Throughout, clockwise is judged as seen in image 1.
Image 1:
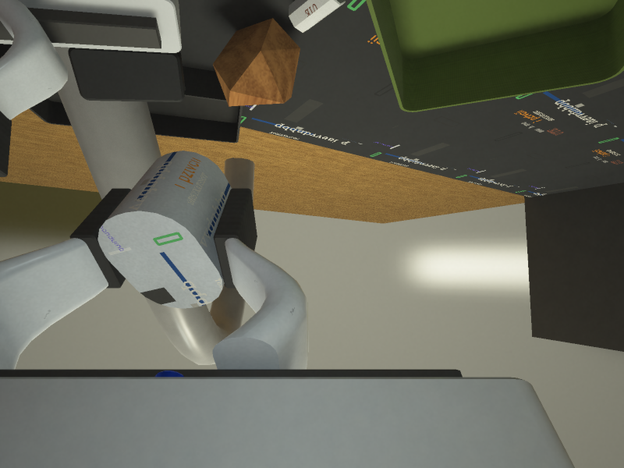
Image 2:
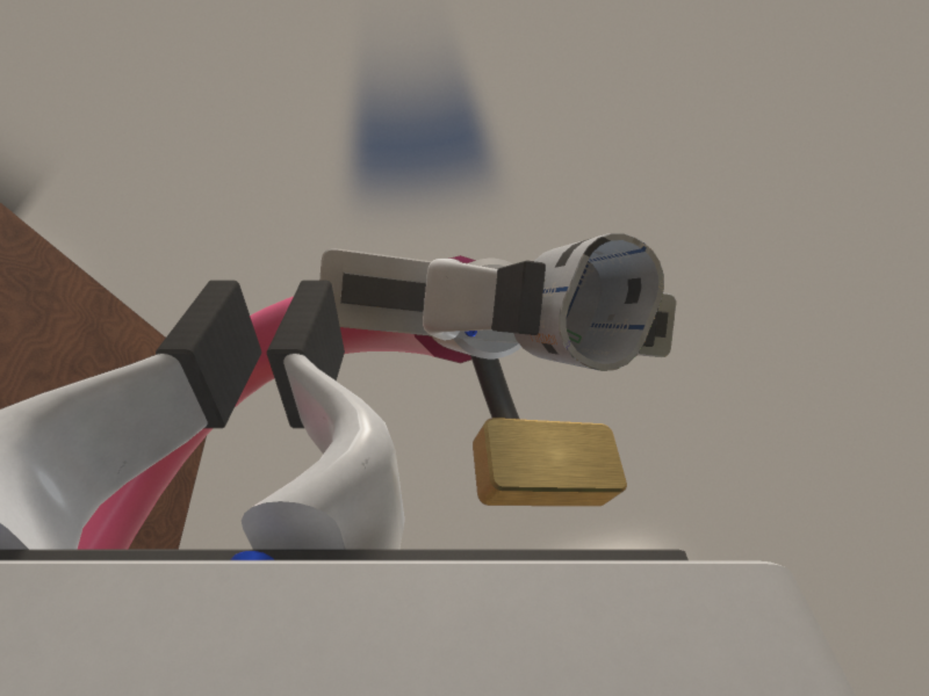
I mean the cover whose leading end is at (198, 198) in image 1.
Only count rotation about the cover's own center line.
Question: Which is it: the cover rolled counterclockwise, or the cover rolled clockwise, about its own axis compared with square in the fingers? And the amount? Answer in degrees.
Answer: counterclockwise, 18°
